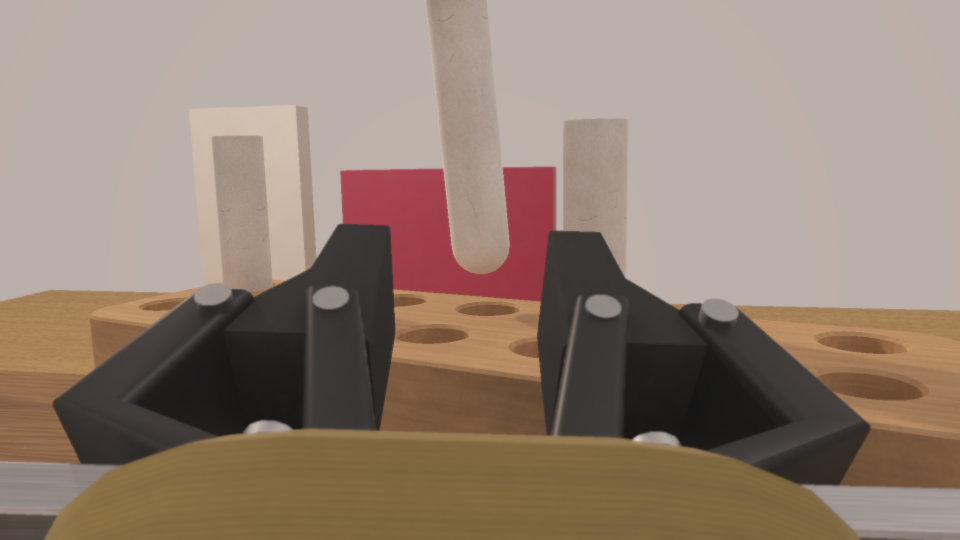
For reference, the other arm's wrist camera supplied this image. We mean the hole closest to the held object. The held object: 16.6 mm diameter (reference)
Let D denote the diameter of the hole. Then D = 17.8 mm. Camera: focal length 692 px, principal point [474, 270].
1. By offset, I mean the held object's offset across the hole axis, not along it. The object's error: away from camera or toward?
Away from the camera.
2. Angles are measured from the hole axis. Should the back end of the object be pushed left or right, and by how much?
Right, 5°
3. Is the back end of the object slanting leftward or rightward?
It slants leftward.
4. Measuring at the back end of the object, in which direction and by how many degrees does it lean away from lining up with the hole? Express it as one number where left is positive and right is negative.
+5°
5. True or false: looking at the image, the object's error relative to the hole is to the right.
False
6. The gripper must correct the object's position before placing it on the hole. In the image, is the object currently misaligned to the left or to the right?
To the left
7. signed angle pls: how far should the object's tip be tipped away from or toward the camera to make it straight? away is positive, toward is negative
-3°
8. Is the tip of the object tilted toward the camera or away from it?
away
